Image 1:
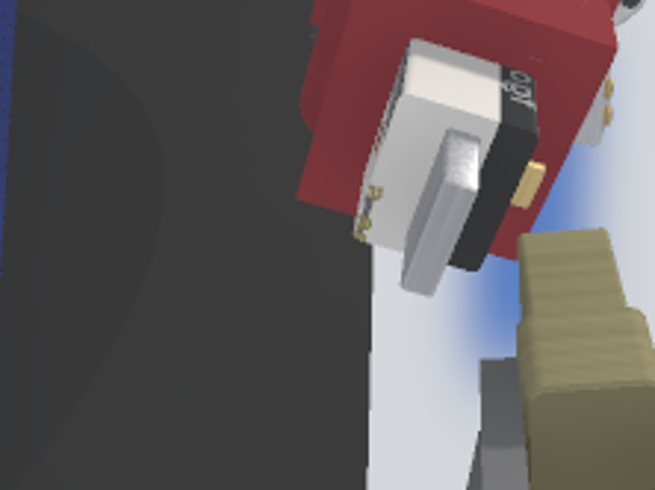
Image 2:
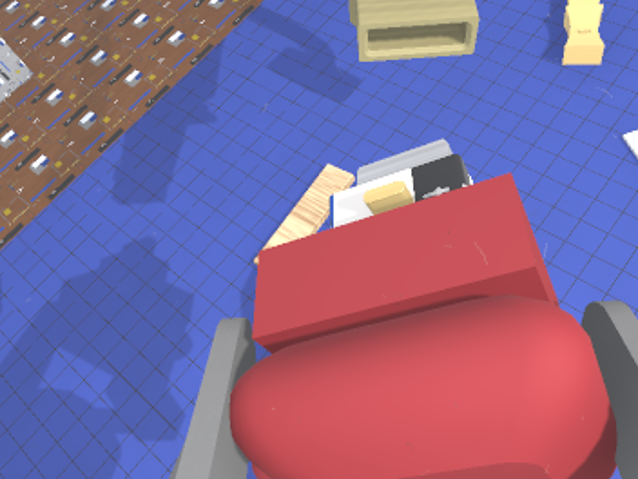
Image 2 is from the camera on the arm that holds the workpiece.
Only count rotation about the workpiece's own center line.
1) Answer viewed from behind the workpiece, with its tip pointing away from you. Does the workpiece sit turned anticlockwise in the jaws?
Yes
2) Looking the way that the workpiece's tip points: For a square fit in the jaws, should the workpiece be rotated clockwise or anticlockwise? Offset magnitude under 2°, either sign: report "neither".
Clockwise
